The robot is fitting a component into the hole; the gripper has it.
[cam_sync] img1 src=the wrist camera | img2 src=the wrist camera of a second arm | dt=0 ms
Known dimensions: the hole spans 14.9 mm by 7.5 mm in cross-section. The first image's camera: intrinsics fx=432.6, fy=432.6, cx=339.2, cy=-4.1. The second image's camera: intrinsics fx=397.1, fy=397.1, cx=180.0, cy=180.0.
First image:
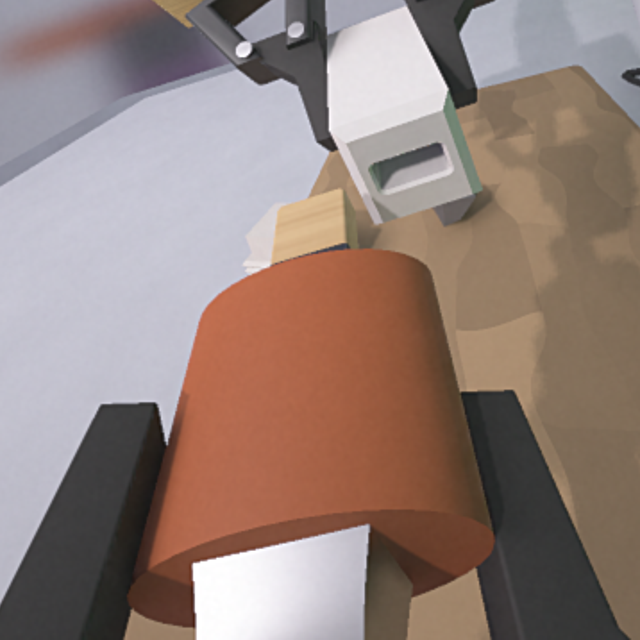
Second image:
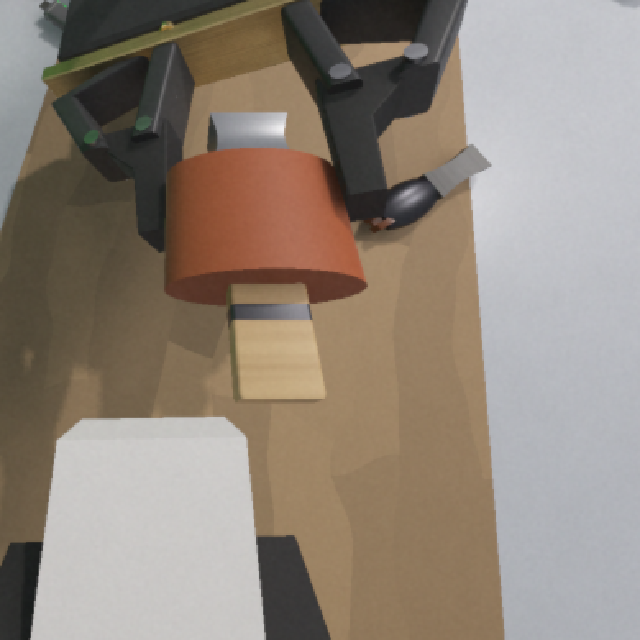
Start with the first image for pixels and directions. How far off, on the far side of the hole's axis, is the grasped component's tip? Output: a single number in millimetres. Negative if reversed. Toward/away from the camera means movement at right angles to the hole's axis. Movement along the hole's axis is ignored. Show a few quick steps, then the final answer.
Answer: The first image: tip at [316, 209], hole at [411, 169]
The second image: tip at [278, 400], hole at [156, 423]
Let g be the gap along the axis, d the offset away from the first image's camera, and s the offset to the right in the first image
s ≈ -19.9 mm
In the first image it looks 3.1 mm out along the axis: 0.69 g + 0.72 d + 0.11 s = 3.1
In the second image it looks 2.9 mm out along the axis: 1.0 g - 0.05 d - 0.02 s = 2.9
Solving: g = 2.7 mm, d = 4.7 mm
Answer: 4.7
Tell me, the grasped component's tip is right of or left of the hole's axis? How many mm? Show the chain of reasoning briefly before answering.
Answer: Tip at [316, 209], hole at [411, 169]
Gap along the axis ≈ 2.8 mm
Pushed straight in, it lands at [316, 198]
Its miss has a component of 97.3 px left
Scale that way ≈ 4.9 px/mm
Offset = 97.3 / 4.9 = 19.9 mm
Answer: Left, 19.9 mm
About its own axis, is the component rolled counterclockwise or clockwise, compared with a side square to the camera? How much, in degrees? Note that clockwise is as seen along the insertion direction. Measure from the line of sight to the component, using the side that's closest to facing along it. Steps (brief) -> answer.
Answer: Across its tip, its midline runs from [284, 219] to [348, 199]
Square to the camera, that would run from [282, 209] to [350, 209]
So it's rolled about 23° counterclockwise
Answer: Counterclockwise, 23 deg
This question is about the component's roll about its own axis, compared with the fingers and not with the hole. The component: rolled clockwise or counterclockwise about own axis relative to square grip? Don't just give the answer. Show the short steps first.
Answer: Across its tip, its midline runs from [284, 219] to [348, 199]
Square in the fingers, that would run from [282, 210] to [350, 208]
So it's rolled about 20° counterclockwise
Answer: Counterclockwise
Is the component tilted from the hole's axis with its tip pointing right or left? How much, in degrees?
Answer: Right, 1 deg
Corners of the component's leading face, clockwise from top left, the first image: [278, 207], [342, 187], [354, 211], [291, 230]
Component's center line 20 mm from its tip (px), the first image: [313, 313]
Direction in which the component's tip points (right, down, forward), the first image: [-0.03, -0.35, 0.93]
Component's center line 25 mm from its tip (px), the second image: [260, 260]
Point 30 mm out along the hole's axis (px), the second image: [158, 252]
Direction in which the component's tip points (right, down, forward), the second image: [0.00, 0.82, -0.57]
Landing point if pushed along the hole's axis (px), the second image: [281, 420]
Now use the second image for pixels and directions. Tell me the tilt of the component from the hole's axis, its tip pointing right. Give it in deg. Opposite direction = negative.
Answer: -1
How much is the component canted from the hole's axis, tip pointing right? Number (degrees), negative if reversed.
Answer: -1
